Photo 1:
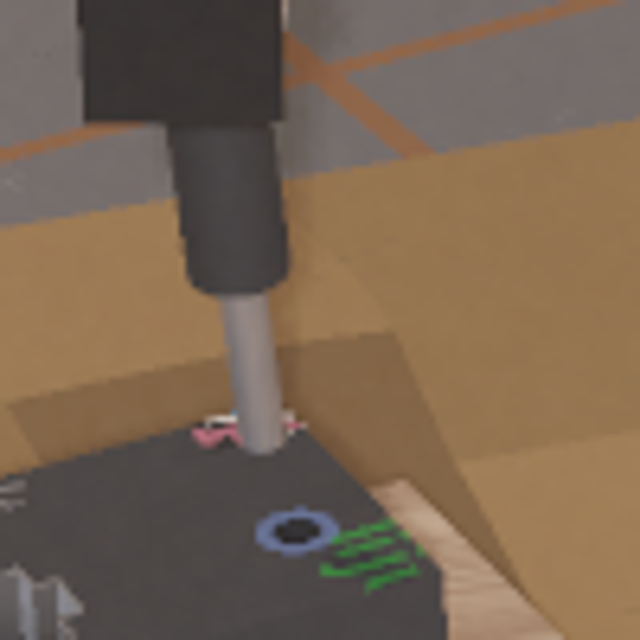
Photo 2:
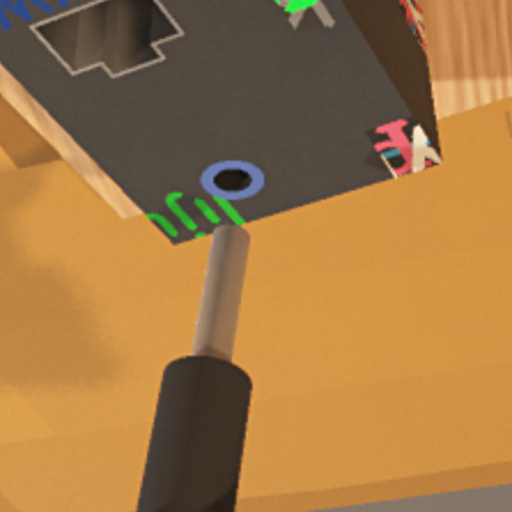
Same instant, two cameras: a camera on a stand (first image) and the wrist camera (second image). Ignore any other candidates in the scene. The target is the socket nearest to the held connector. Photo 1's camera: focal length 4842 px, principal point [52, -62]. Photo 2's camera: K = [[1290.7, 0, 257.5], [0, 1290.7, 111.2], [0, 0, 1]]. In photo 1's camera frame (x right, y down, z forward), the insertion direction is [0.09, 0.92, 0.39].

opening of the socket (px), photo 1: [297, 531]
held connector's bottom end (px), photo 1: [263, 444]
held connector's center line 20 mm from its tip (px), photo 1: [236, 248]
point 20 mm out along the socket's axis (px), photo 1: [279, 321]
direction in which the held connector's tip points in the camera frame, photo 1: [0.13, 0.85, 0.51]
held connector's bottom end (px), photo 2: [232, 231]
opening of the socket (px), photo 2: [232, 180]
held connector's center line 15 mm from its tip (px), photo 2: [212, 353]
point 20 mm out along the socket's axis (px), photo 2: [233, 337]
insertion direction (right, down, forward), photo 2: [-0.02, -0.76, 0.65]
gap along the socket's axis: 9 mm
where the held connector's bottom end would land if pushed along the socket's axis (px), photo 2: [232, 167]
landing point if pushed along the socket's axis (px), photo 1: [271, 532]

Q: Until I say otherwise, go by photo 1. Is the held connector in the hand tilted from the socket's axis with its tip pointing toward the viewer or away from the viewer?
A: away

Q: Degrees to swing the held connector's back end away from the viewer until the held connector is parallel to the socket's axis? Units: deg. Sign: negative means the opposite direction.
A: +8

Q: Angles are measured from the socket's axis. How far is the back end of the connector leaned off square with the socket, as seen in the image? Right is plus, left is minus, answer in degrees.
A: -3°

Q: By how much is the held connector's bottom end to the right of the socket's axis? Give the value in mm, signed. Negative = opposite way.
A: -2

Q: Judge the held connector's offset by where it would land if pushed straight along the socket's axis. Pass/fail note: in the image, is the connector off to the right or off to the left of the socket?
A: Off to the left
